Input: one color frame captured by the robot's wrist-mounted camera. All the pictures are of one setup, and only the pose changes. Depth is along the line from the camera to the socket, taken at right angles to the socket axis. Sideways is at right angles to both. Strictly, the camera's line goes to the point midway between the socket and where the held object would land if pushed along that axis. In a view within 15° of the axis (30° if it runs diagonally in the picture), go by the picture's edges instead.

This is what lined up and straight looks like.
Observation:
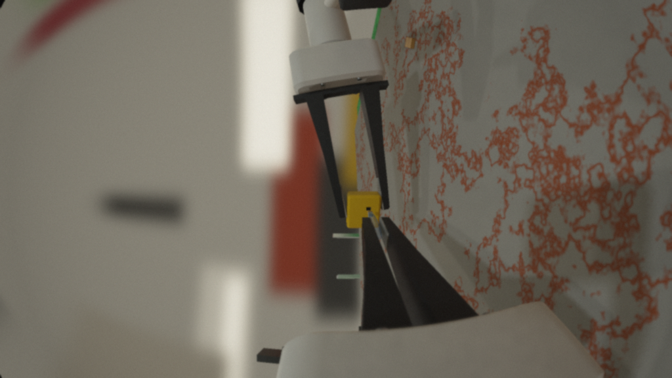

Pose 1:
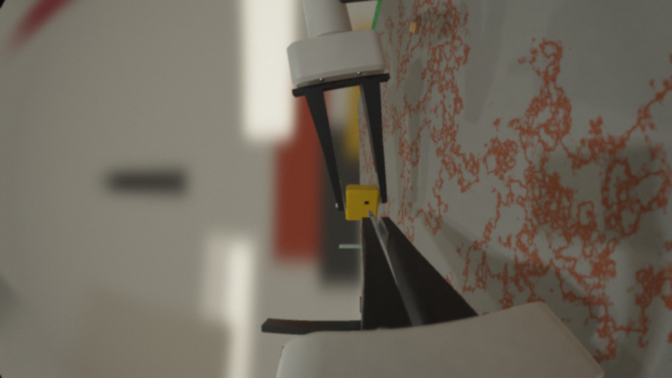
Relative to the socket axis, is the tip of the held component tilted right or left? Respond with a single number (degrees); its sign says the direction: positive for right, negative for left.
-3

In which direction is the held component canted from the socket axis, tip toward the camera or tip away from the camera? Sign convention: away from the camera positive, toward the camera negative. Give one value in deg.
7

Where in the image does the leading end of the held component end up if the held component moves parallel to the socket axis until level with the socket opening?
(367, 203)

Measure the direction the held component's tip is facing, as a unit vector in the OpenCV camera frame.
[-0.01, -0.27, 0.96]

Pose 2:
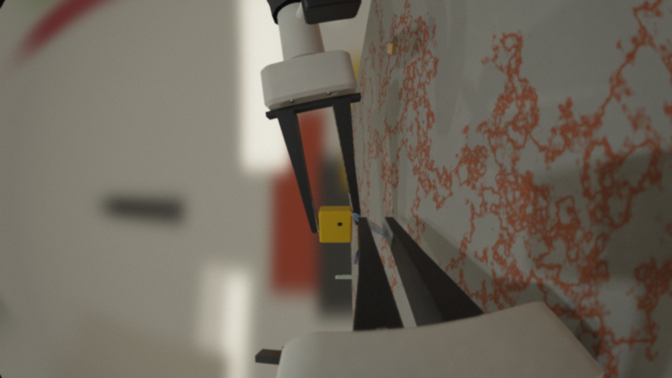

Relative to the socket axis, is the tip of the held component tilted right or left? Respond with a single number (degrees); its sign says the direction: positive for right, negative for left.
-25

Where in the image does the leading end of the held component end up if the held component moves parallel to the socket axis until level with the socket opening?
(351, 210)

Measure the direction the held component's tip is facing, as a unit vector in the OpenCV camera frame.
[-0.43, -0.23, 0.87]

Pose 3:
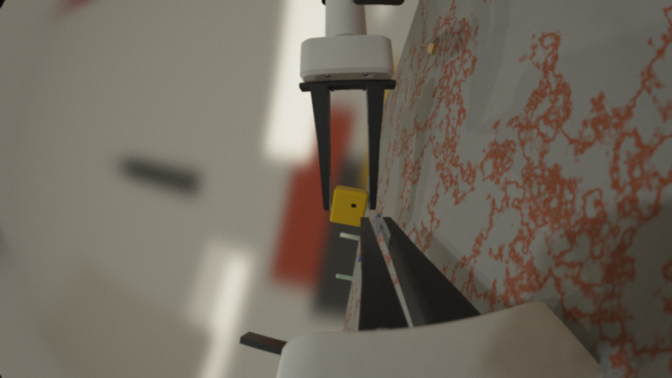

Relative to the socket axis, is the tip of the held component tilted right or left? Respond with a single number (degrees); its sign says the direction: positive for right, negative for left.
7

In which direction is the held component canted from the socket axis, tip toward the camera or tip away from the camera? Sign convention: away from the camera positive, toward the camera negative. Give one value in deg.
1

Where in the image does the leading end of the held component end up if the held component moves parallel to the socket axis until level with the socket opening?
(379, 211)

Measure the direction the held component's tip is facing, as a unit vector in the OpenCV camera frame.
[0.23, -0.25, 0.94]

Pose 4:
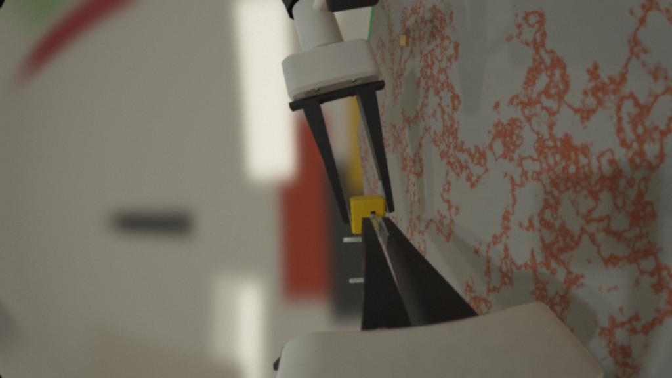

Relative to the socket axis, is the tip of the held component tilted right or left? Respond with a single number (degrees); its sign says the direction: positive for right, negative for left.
1

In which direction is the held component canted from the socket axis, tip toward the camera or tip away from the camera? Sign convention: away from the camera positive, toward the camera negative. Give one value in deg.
5

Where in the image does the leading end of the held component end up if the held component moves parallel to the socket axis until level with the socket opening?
(371, 213)

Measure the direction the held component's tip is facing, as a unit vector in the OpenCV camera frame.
[0.06, -0.19, 0.98]

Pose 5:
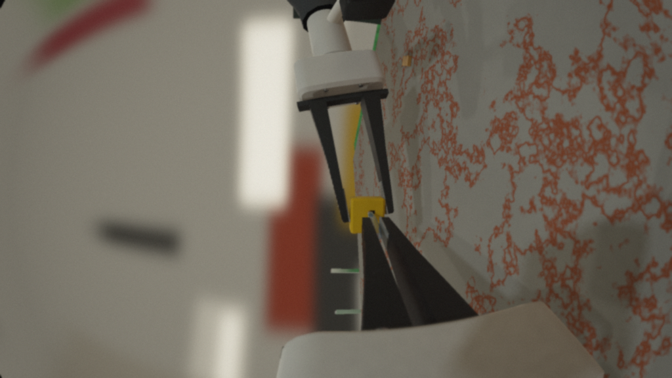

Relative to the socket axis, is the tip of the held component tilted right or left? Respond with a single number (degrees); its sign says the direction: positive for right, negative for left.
1

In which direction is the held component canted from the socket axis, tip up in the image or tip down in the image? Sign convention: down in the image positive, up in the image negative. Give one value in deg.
-9

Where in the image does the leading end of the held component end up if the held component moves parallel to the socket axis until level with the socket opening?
(369, 211)

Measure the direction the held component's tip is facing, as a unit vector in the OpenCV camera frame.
[-0.01, -0.27, 0.96]

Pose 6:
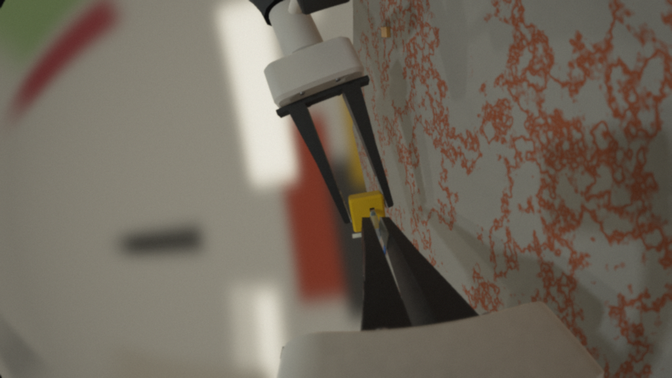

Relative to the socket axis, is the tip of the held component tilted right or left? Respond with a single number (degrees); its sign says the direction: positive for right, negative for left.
5

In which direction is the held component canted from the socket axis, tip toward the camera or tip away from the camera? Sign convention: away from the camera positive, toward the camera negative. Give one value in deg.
-1

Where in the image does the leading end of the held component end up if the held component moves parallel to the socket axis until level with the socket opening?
(372, 209)

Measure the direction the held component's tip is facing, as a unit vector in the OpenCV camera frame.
[0.07, -0.32, 0.95]

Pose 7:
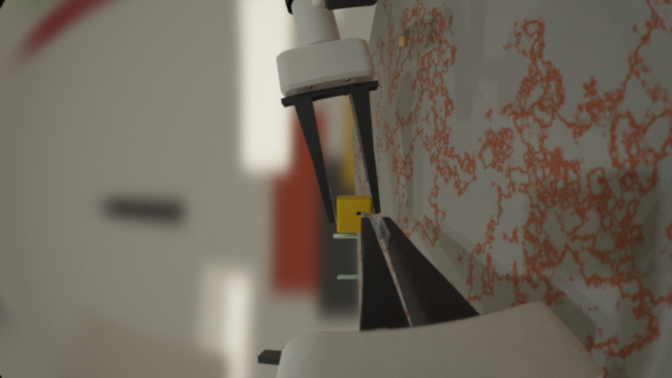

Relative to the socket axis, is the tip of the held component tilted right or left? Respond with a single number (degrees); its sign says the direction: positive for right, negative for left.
-9

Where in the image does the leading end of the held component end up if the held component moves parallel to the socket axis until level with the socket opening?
(363, 211)

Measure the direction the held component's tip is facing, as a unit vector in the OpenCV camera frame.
[-0.16, -0.25, 0.95]
